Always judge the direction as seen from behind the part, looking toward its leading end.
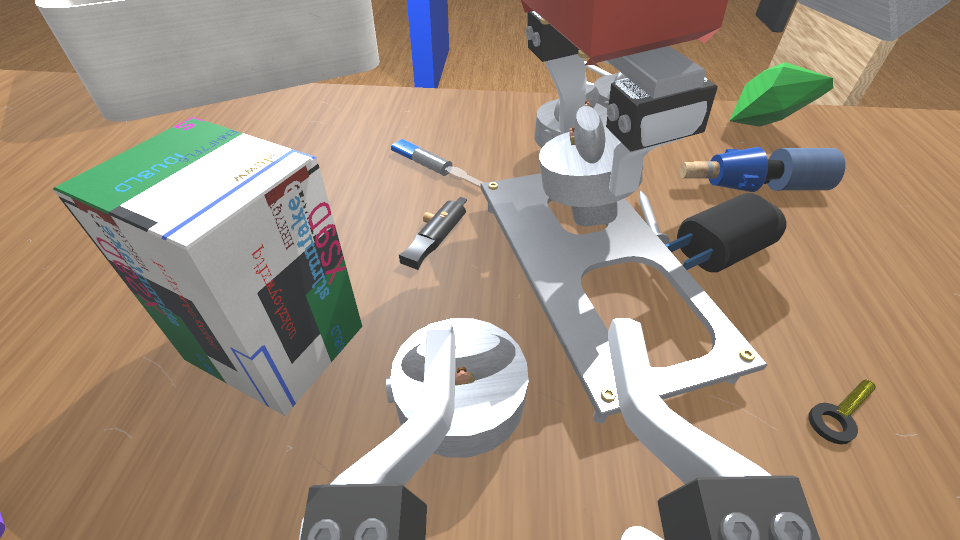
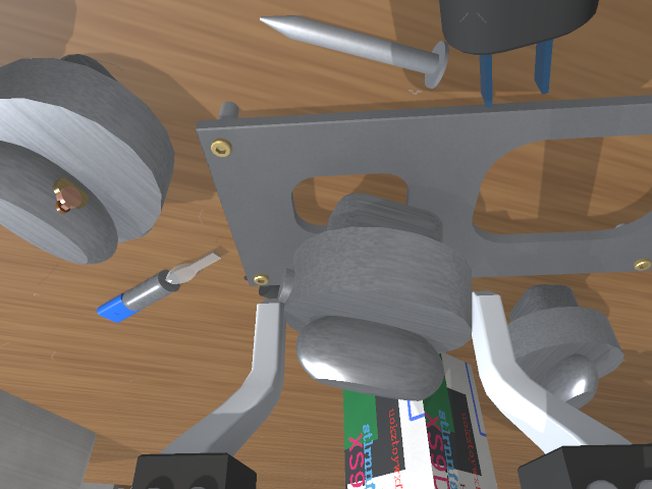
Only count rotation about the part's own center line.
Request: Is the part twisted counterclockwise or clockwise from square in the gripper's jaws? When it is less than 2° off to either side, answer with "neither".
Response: Clockwise
